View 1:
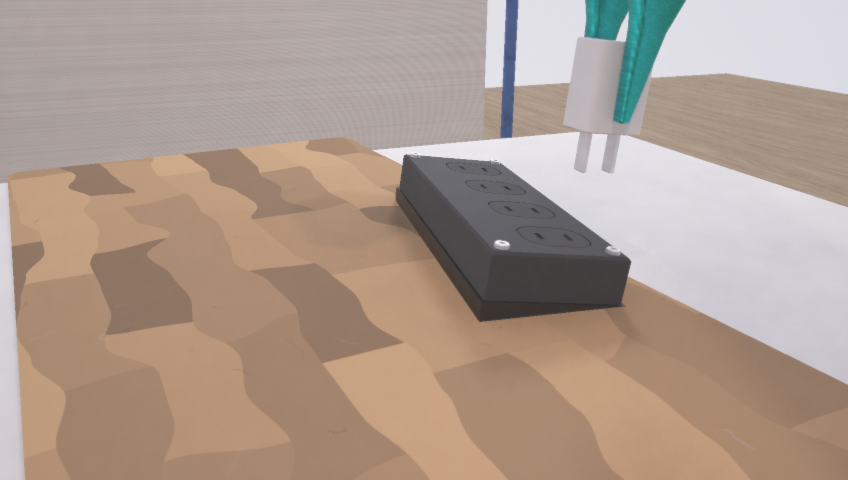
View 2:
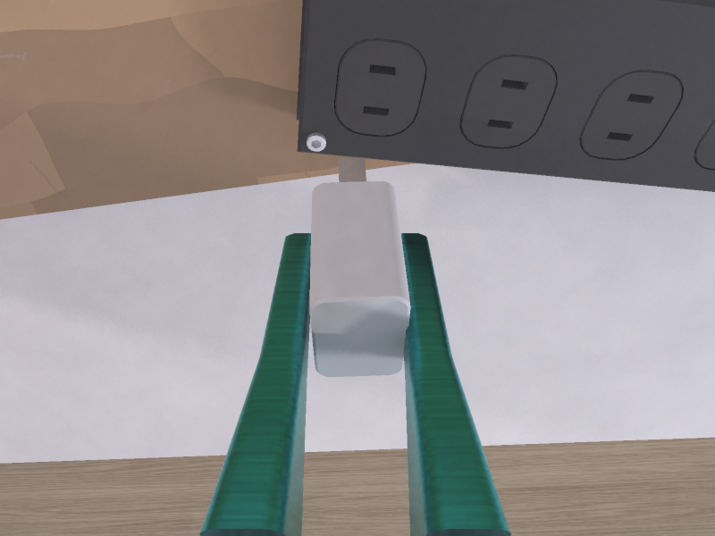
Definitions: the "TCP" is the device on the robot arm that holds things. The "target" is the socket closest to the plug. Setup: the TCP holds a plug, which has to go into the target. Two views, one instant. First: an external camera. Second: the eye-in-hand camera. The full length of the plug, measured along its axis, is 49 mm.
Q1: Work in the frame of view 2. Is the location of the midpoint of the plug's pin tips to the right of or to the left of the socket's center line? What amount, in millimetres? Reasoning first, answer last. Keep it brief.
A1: Leading end at [351, 180], socket at [379, 91]
Gap along the axis ≈ 29.6 mm
Pushed straight in, it lands at [351, 112]
Its miss has a component of 28.2 px left
Scale that way ≈ 3.59 px/mm
Offset = 28.2 / 3.59 = 7.9 mm
So: left, 7.9 mm

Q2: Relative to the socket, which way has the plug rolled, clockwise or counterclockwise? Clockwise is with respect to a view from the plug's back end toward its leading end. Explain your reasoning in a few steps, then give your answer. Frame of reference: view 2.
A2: Across its leading end, its midline runs from [338, 180] to [364, 179]
Matched to the socket, that would run from [339, 179] to [364, 181]
So it's rolled about 7° counterclockwise
So: counterclockwise

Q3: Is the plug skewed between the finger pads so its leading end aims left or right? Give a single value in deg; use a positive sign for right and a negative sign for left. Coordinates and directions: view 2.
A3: -2

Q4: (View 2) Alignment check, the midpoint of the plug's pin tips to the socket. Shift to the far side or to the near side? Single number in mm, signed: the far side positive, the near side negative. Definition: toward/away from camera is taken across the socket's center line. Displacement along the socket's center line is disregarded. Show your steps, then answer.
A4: View 2: leading end at [351, 180], socket at [379, 91]
View 1: leading end at [593, 171], socket at [553, 236]
Let g be the gap along the axis, d the offset away from view 2's camera, and s the offset to the right in view 2
s ≈ -7.8 mm
In view 2 it looks 20.7 mm out along the axis: 0.52 g + 0.85 d + 0.04 s = 20.7
In view 1 it looks 27.6 mm out along the axis: 0.96 g + 0.17 d + 0.23 s = 27.6
Solving: g = 29.4 mm, d = 6.7 mm
So: -6.7

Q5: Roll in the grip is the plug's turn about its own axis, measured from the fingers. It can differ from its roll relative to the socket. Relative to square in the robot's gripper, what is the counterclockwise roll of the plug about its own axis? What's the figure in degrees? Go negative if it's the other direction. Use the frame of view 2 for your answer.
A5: 0

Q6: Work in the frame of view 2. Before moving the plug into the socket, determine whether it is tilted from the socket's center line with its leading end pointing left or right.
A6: left
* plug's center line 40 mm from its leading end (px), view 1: [612, 65]
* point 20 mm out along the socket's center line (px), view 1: [563, 189]
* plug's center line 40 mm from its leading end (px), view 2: [358, 305]
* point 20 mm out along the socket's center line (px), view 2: [381, 134]
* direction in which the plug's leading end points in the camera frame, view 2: [-0.04, -0.73, 0.68]
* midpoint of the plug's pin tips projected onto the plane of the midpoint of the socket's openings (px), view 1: [577, 243]

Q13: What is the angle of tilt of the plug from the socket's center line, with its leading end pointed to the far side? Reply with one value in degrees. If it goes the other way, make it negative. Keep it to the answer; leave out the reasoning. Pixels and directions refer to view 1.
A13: -1

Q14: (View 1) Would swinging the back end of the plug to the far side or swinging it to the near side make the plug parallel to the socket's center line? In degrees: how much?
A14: near side, 1°
